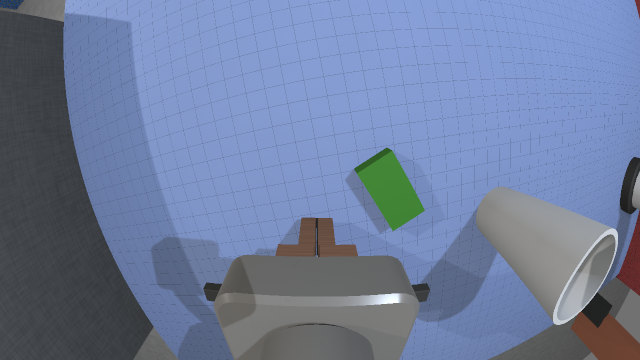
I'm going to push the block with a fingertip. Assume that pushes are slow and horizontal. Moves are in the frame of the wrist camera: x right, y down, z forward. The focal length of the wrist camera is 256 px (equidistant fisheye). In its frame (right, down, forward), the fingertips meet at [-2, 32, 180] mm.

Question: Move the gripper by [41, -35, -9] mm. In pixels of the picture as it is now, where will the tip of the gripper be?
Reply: [377, 176]

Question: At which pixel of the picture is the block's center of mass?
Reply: [390, 189]

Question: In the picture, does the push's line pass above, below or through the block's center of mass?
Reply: Above it

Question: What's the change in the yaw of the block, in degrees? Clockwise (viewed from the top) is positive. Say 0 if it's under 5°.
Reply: 39
